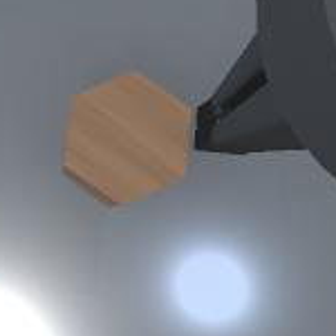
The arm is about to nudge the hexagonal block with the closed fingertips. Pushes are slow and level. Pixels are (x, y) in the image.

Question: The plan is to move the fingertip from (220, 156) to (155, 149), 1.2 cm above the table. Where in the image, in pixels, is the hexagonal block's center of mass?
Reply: (120, 144)

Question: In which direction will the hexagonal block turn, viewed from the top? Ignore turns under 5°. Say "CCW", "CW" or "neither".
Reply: neither
